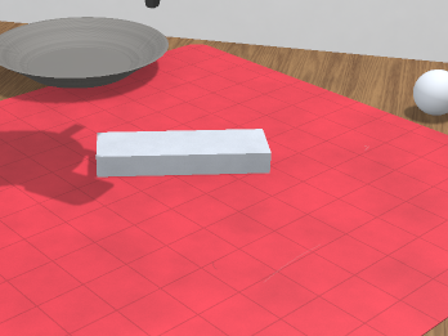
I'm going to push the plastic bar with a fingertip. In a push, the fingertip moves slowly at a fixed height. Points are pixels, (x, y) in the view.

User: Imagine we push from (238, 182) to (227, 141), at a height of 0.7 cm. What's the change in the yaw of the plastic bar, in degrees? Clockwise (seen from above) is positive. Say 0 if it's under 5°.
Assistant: -34
